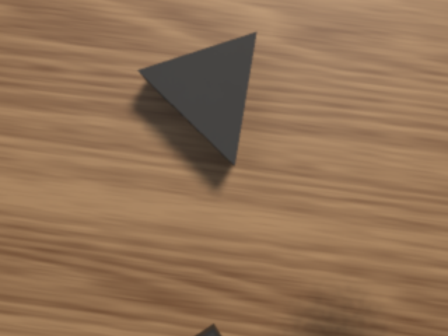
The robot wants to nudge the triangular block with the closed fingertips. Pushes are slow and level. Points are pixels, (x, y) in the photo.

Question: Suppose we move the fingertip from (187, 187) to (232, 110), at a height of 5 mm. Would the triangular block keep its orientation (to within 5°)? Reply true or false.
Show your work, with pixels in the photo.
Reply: In the photo, it goes mostly up.
The center of mass is at (210, 93).
The push's line passes right of the center of mass.
Pushing up, right of the center of mass, turns it counterclockwise.
Answer: false
